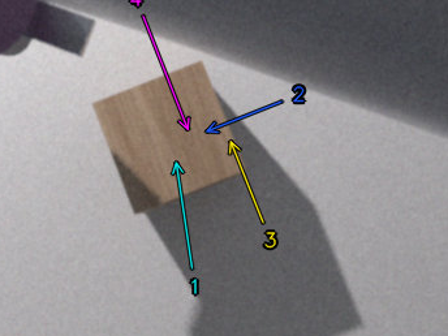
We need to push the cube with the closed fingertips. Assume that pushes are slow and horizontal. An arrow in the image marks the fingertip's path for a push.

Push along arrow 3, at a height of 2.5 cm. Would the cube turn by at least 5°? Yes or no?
Yes

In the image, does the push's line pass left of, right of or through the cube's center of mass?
Right of it

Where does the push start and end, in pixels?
From (263, 222) to (230, 141)
